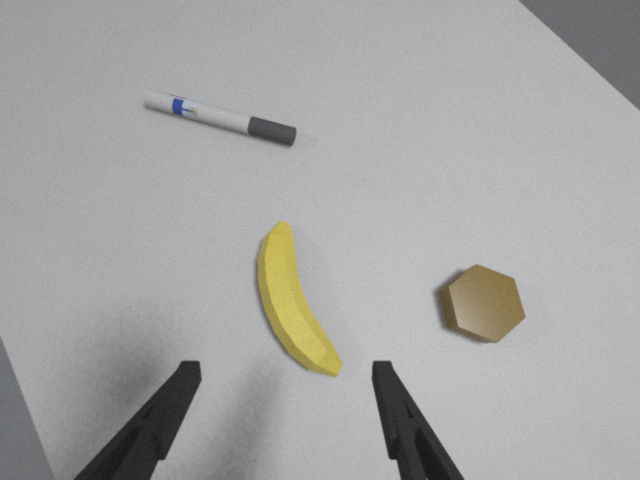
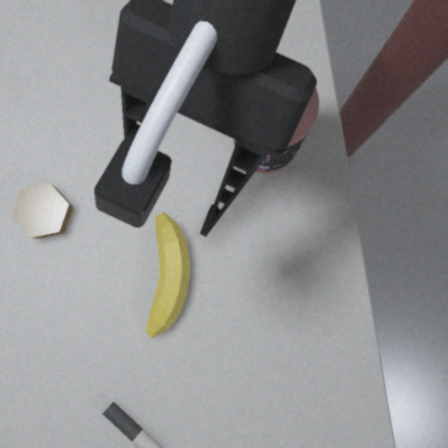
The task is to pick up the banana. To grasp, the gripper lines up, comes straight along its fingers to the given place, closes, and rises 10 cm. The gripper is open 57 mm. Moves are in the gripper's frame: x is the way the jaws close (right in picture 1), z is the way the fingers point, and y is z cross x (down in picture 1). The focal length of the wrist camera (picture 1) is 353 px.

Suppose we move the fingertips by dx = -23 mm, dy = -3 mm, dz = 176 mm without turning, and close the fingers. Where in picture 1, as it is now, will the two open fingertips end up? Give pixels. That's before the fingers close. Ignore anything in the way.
[240, 224] and [311, 225]

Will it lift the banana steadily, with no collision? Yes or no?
No
